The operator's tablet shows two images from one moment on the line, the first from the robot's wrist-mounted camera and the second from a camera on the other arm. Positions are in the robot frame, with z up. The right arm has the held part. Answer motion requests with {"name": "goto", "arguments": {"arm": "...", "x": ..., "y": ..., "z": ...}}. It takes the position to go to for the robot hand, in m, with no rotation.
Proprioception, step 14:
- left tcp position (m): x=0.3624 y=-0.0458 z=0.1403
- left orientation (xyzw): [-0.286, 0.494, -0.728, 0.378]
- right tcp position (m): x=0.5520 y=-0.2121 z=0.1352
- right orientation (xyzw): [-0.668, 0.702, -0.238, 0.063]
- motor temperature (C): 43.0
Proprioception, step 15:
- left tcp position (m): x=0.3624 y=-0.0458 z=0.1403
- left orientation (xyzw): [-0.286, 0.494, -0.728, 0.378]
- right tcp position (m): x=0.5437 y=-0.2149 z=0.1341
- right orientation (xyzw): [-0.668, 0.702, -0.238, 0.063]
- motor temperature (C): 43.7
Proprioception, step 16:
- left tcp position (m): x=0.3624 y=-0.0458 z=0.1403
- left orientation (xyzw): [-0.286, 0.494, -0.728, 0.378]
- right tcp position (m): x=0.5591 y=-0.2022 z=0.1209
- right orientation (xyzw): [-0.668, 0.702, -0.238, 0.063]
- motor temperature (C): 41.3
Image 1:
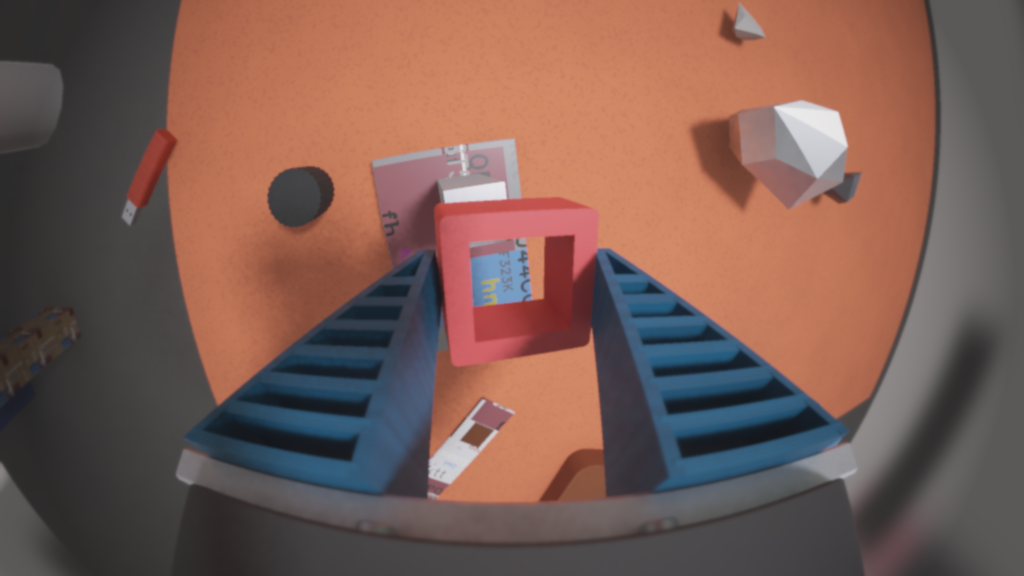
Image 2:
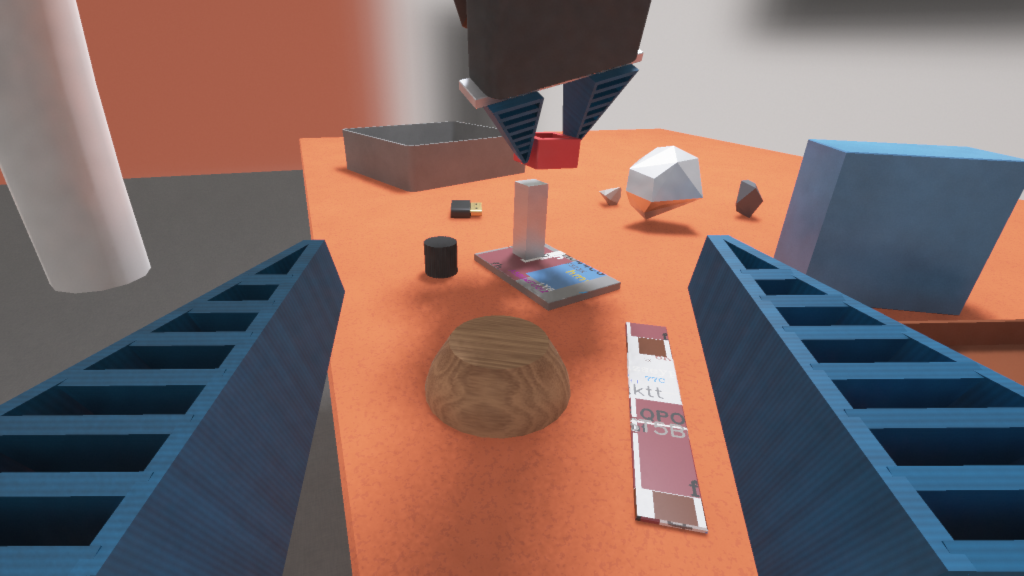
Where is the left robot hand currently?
x=0.3624 y=-0.0458 z=0.1403

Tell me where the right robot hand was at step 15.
x=0.5437 y=-0.2149 z=0.1341
